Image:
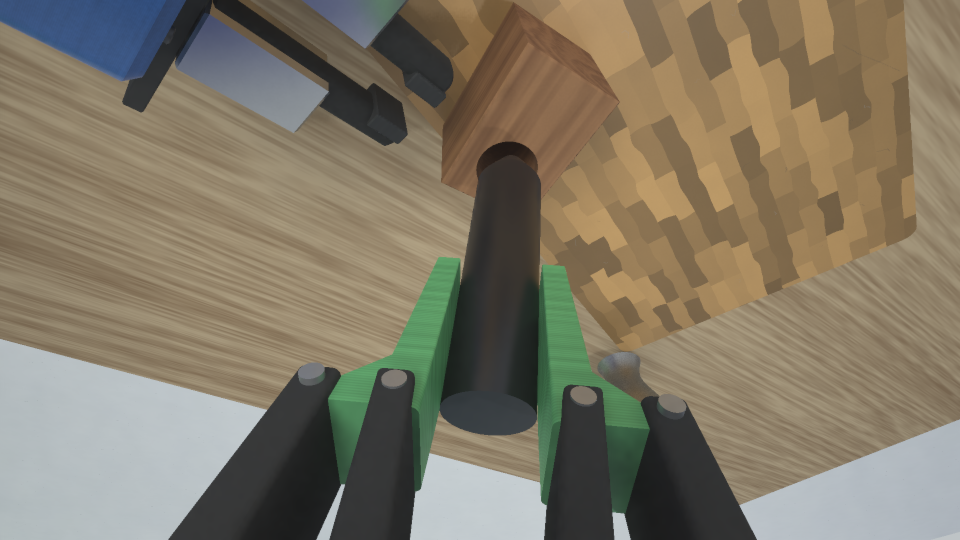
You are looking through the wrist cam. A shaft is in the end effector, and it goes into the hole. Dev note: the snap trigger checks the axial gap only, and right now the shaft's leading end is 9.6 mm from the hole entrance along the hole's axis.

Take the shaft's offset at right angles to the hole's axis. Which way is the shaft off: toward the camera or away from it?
Toward the camera, 7.7 mm.
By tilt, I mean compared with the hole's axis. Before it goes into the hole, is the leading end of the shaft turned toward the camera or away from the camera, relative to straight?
toward
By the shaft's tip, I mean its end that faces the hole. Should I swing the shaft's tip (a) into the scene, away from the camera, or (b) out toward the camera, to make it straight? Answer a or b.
a
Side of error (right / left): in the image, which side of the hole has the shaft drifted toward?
Right
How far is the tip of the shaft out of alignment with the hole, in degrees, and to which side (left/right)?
9 degrees, right
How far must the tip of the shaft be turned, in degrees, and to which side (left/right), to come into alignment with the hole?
9 degrees, left
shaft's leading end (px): (511, 165)
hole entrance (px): (507, 169)
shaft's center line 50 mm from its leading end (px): (502, 257)
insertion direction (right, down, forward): [-0.04, -0.68, 0.73]
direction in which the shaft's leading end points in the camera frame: [0.10, -0.73, 0.67]
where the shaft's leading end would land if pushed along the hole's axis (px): (508, 152)
